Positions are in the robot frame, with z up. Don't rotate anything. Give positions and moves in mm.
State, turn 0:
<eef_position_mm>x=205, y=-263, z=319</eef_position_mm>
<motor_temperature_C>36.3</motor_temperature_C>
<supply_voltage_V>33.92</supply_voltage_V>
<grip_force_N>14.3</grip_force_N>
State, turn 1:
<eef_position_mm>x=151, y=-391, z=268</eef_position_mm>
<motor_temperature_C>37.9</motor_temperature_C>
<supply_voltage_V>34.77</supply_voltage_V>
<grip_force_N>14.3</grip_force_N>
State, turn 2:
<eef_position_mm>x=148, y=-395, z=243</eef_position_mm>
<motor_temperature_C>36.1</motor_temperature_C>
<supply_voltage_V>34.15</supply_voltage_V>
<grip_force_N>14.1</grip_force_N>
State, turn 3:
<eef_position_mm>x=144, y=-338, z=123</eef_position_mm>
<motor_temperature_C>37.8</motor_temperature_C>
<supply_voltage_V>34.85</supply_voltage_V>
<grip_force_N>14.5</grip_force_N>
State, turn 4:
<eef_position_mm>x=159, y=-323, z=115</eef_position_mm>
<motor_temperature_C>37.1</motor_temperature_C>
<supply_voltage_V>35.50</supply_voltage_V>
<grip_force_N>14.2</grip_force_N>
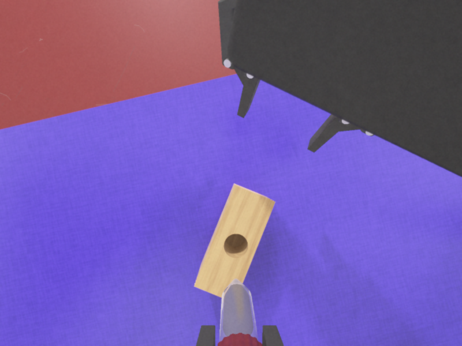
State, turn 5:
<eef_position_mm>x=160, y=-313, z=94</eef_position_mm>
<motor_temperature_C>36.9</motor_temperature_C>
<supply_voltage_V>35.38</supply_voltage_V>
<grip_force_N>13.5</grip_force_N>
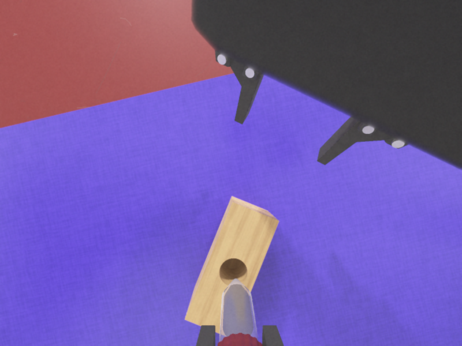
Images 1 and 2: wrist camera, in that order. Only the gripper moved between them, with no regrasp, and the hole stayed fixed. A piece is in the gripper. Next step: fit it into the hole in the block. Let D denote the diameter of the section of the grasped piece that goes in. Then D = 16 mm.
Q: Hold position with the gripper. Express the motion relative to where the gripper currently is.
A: x=0, y=0, z=0
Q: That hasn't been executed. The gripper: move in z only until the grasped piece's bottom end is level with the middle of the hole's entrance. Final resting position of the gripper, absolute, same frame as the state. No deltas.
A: x=160, y=-313, z=80
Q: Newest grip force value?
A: 13.5 N
